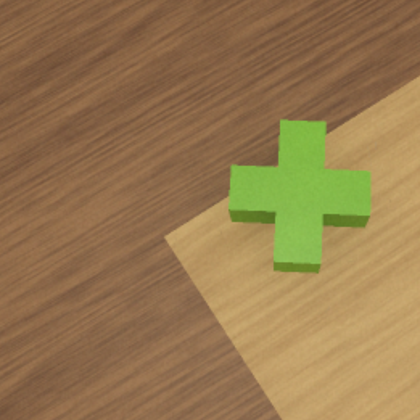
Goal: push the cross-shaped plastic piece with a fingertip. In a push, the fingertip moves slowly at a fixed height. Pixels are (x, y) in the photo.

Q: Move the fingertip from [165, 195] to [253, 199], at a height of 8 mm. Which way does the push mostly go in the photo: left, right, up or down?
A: right

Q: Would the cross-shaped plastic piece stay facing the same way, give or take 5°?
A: Yes
